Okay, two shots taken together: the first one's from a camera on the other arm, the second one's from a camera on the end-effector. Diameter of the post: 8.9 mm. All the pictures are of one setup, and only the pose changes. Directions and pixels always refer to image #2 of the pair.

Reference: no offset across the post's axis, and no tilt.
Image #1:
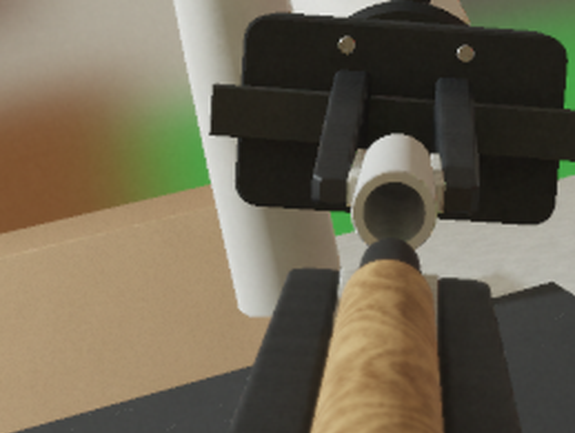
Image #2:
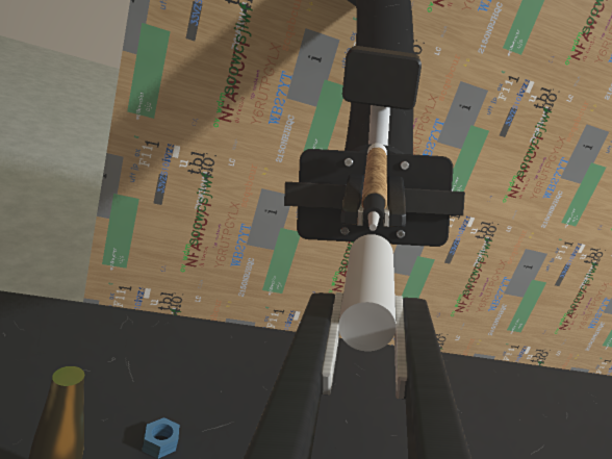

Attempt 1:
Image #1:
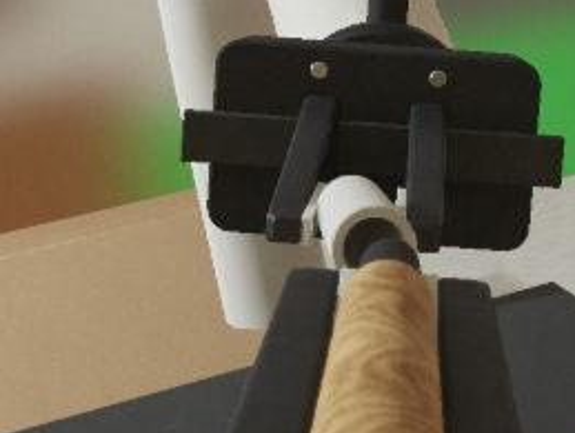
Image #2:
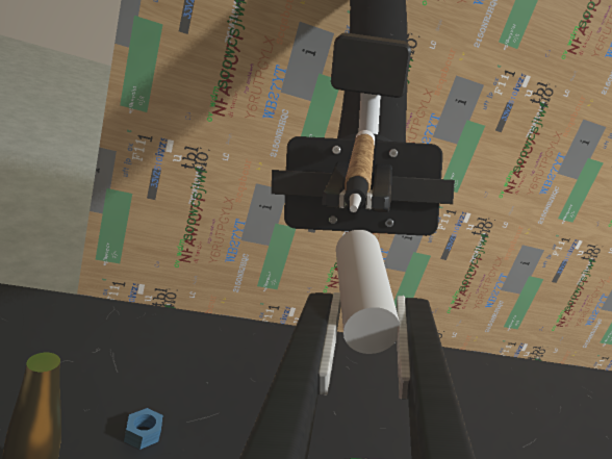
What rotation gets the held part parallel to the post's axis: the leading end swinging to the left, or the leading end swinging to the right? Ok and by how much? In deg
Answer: 8 degrees right

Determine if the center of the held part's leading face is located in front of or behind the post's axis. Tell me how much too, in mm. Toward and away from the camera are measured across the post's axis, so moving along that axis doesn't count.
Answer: 5.5 mm behind
